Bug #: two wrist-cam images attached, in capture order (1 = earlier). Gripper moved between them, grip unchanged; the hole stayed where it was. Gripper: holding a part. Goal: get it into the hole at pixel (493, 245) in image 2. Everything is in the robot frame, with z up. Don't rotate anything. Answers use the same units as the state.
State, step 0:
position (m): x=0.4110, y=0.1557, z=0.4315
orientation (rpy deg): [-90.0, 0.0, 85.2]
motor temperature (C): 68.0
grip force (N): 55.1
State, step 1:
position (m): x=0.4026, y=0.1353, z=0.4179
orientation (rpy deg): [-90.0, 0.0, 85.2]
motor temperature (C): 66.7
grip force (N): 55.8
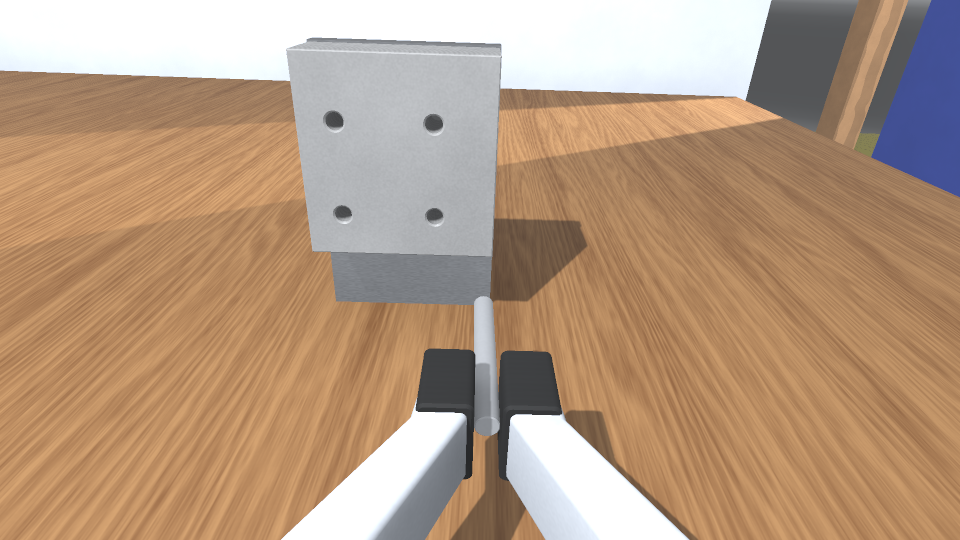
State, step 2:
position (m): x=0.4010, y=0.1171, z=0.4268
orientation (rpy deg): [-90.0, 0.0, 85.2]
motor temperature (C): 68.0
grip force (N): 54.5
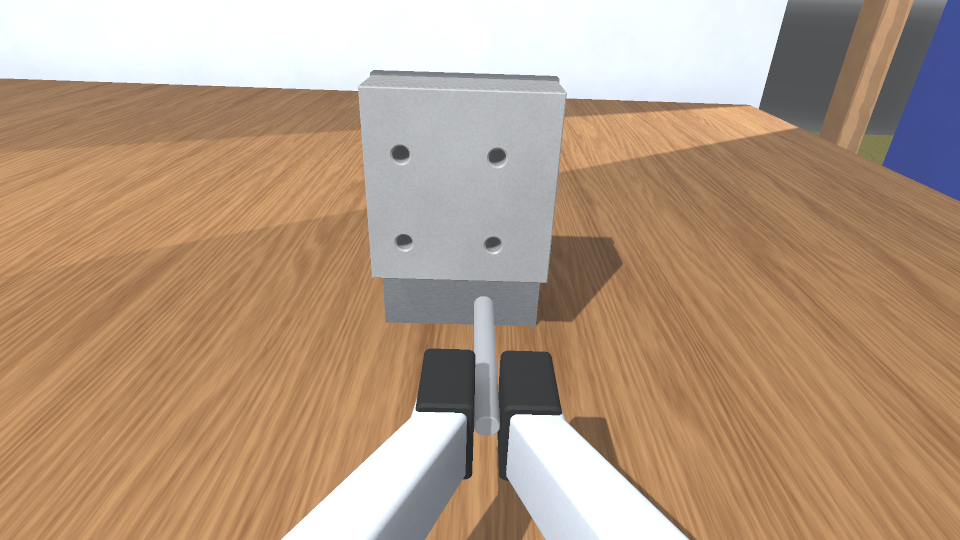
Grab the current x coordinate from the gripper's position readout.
0.4010

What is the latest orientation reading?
[-90.0, 0.0, 85.2]

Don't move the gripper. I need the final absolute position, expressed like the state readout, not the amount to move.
x=0.4010, y=0.1171, z=0.4268

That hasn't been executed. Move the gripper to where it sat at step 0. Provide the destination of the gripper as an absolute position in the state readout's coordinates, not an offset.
x=0.4110, y=0.1557, z=0.4315
